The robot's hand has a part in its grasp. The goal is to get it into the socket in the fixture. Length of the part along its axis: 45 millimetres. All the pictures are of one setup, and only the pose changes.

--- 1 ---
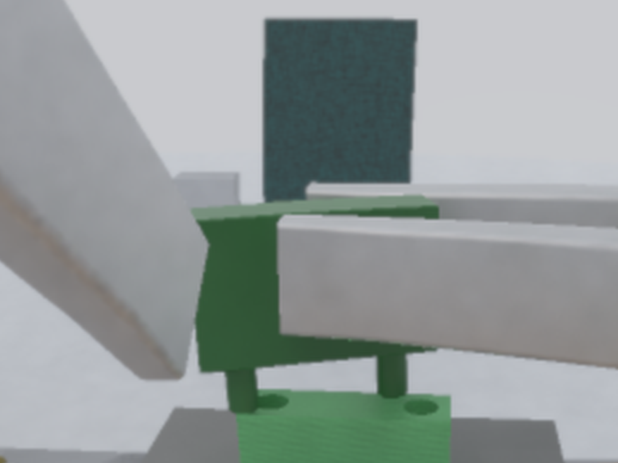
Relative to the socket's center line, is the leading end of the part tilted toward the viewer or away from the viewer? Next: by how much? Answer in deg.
Toward, 2.8 deg
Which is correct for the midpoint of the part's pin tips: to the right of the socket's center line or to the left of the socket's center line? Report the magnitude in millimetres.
Left, 6 mm

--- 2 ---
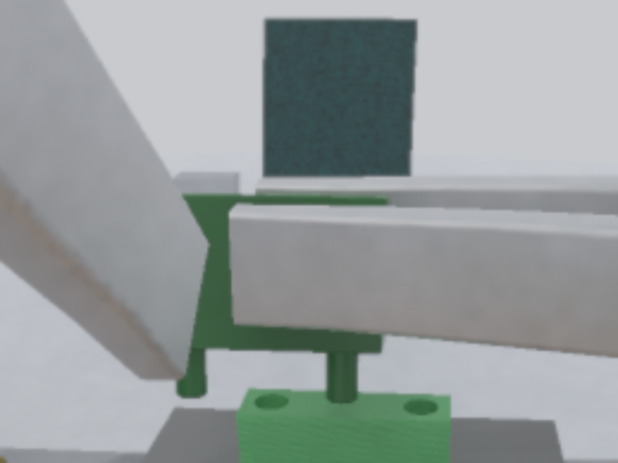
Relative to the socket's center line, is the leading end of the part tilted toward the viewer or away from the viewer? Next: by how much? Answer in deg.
Toward, 11.7 deg
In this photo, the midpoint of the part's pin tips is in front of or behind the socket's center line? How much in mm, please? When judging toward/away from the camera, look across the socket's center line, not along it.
In front, 2 mm
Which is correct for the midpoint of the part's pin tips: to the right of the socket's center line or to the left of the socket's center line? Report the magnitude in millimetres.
Left, 18 mm

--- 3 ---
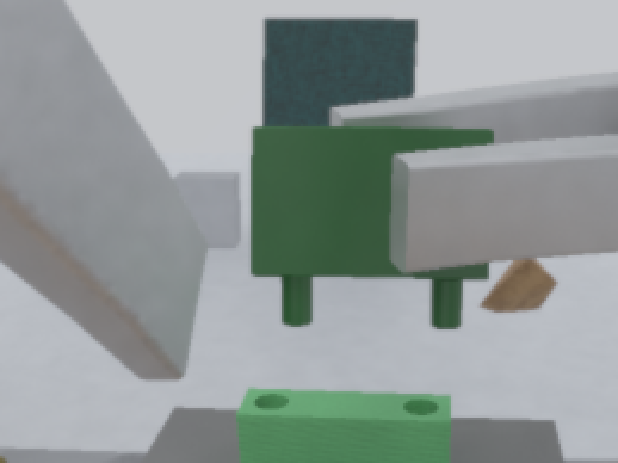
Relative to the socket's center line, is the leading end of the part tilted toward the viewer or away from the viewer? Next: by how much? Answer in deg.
Toward, 10.2 deg
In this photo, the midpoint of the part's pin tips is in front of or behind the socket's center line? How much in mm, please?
Behind, 8 mm
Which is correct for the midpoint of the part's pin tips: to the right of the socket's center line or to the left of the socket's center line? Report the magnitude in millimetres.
Right, 6 mm

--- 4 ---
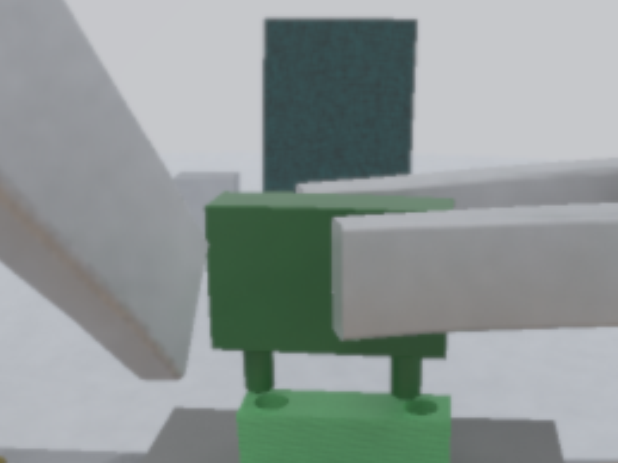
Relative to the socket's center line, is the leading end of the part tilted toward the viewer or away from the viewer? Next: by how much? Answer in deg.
Toward, 0.6 deg
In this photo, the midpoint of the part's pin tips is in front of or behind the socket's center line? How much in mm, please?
Behind, 5 mm
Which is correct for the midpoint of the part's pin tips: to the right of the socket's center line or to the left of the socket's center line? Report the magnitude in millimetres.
Left, 3 mm

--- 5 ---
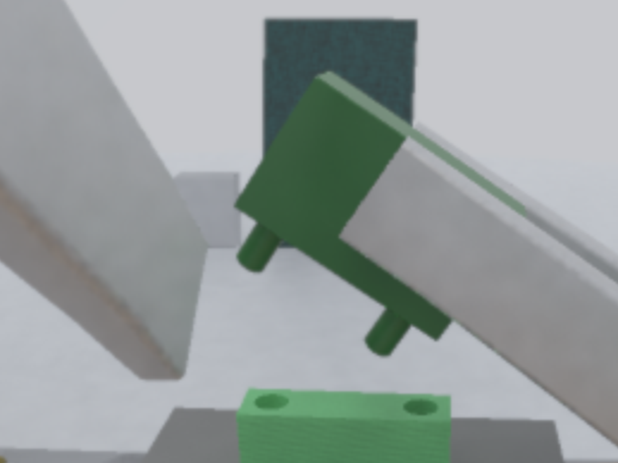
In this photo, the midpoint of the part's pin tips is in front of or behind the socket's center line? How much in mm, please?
Behind, 6 mm
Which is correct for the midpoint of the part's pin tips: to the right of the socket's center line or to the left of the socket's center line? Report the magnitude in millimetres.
Left, 7 mm

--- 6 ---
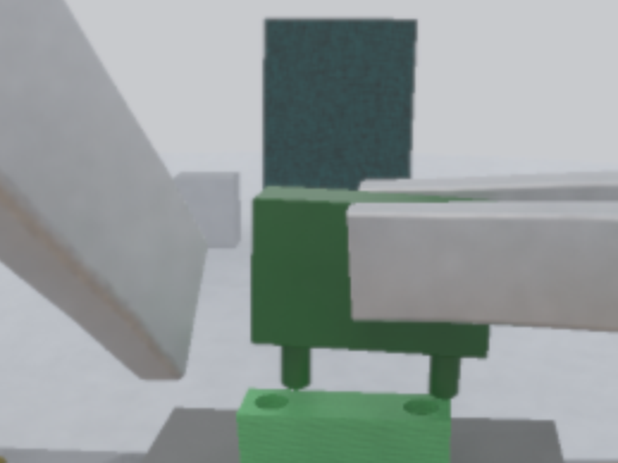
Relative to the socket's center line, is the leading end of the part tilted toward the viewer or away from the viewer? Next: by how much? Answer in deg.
Toward, 2.0 deg
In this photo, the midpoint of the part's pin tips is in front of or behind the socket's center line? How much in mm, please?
Behind, 5 mm
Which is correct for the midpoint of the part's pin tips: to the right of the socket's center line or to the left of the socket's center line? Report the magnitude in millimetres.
Right, 5 mm

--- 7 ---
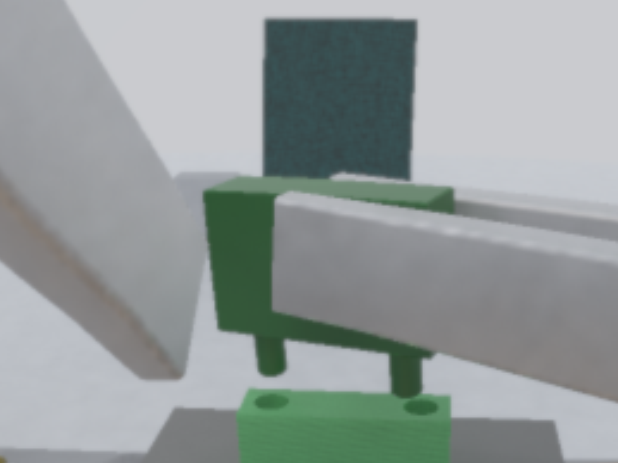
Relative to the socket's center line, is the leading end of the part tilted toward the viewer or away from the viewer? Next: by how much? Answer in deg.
Away, 0.8 deg
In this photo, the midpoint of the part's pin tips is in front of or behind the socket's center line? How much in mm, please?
Behind, 2 mm
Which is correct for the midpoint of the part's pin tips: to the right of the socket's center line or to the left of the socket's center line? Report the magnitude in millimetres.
Left, 2 mm
